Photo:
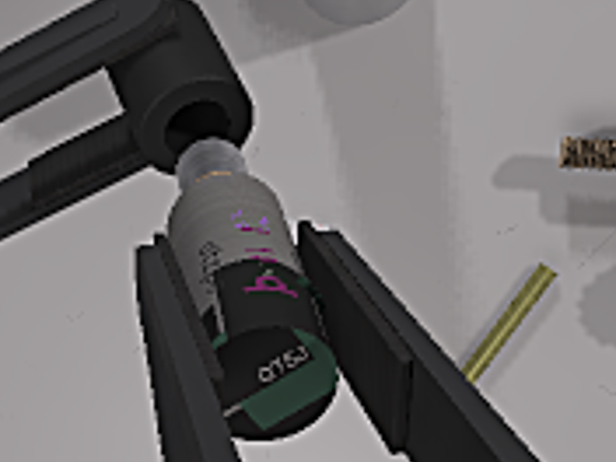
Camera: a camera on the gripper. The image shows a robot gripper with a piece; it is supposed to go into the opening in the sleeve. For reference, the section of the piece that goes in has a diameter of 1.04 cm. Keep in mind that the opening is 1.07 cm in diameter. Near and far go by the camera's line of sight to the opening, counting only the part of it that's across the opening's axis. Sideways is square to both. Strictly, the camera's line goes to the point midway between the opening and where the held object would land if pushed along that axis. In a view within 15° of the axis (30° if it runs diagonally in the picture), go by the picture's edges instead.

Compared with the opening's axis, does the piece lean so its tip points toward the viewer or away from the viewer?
away

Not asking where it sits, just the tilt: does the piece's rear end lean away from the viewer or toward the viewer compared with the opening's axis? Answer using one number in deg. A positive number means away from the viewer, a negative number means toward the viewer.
-17

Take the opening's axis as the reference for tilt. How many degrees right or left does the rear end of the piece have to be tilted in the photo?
5° right.

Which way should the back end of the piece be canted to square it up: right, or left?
It should be canted right.

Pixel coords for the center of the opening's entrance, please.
(197, 129)

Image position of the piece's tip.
(210, 169)

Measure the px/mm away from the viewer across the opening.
5.0

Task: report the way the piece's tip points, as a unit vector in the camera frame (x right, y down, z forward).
[-0.07, -0.61, 0.79]

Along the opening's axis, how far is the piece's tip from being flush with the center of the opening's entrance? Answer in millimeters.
8.4 mm

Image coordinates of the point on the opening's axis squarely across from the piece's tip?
(213, 163)

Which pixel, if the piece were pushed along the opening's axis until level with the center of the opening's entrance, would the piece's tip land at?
(194, 135)

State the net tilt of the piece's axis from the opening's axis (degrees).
17
